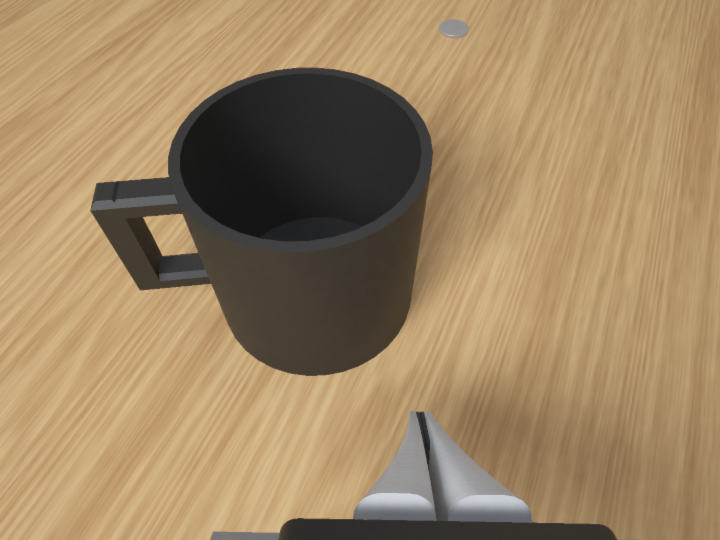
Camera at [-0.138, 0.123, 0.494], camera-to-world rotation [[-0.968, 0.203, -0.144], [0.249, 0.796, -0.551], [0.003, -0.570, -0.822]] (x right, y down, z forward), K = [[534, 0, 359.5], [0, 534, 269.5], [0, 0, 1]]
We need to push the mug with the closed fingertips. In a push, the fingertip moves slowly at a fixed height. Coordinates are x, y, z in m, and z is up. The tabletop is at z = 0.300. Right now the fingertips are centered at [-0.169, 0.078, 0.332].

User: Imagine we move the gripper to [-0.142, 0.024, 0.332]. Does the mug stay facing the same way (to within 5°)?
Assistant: No
